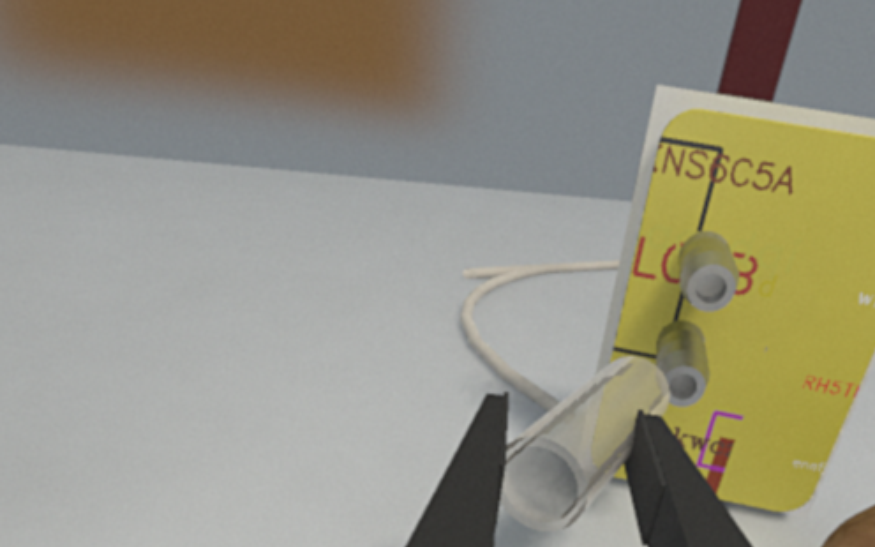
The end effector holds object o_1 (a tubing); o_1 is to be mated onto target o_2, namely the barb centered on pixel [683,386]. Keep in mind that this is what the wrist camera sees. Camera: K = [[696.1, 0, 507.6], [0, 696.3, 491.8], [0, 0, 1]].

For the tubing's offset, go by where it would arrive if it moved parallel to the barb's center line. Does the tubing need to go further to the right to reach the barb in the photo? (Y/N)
Y

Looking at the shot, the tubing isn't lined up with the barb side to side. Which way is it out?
Left

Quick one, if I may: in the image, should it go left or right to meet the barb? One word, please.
right

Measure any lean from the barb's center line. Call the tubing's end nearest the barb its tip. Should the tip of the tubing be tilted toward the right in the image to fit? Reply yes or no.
no

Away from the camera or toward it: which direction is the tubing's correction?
Away from the camera.

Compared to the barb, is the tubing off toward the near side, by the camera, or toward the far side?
Toward the near side, 2.1 mm.

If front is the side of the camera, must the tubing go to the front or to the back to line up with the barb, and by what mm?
To the back, 2.1 mm.

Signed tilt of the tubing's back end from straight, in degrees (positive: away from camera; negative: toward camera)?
-5°

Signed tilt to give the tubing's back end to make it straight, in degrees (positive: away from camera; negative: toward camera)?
+5°
